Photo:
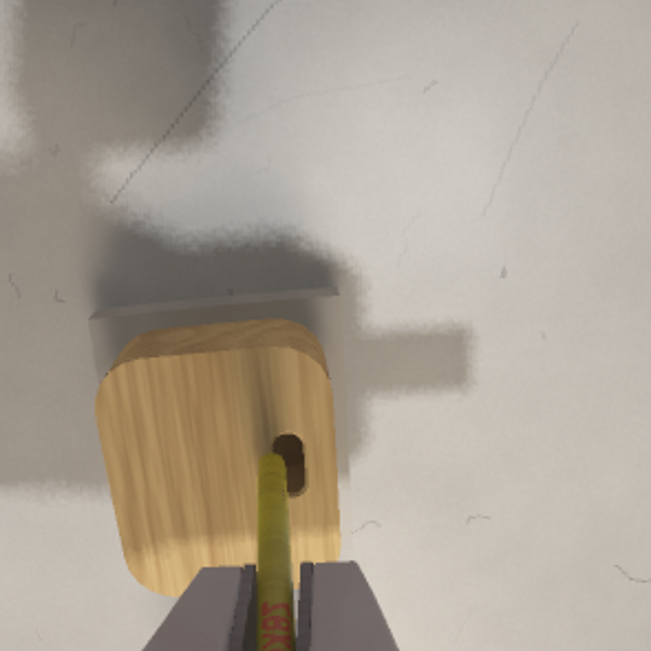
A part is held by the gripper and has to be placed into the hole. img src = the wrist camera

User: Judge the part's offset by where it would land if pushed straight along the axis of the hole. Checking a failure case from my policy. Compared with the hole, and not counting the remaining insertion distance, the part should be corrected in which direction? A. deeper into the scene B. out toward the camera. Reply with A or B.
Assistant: B

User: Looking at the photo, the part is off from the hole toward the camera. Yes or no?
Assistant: No

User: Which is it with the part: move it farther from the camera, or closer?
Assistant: Move it closer to the camera, 1.8 mm.

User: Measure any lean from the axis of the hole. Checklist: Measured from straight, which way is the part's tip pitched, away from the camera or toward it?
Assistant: The tip is pitched 2° toward the camera.

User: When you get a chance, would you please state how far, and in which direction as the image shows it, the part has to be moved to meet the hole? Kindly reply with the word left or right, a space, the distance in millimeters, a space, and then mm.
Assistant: right 2.9 mm

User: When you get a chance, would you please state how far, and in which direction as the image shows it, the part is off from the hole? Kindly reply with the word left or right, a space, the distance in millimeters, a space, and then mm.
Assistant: left 2.9 mm

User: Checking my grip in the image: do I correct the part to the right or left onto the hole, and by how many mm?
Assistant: Right, 2.9 mm
